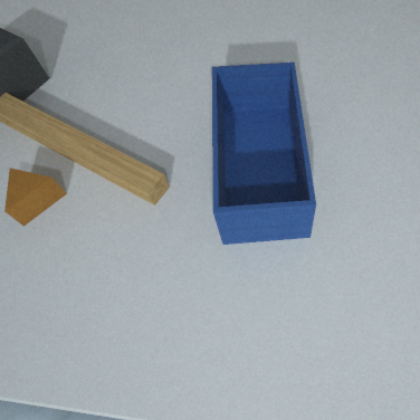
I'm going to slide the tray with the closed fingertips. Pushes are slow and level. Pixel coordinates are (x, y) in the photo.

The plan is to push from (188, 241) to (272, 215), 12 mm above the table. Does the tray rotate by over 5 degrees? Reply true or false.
true
